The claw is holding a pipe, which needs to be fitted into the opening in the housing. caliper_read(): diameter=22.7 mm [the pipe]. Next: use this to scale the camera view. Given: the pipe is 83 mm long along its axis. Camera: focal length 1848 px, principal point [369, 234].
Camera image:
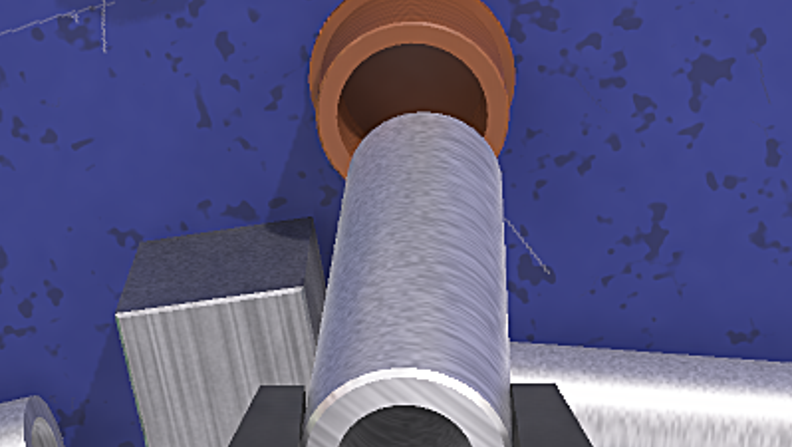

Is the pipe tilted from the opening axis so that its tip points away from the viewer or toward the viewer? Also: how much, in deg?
toward, 0.5°

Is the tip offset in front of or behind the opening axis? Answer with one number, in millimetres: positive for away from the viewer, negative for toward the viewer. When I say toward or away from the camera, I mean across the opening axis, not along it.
3.4

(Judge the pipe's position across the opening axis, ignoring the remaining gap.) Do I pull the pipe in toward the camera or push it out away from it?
Pull it in toward the camera, 3.4 mm.

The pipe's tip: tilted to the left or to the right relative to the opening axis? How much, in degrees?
right, 1.9°

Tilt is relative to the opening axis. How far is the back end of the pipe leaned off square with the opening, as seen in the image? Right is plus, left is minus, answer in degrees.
-1.9°
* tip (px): [424, 186]
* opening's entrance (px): [412, 116]
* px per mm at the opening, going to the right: 6.4
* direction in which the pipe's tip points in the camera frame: [0.05, -0.38, 0.92]
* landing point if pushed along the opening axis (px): [422, 136]
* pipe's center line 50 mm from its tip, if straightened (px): [427, 330]
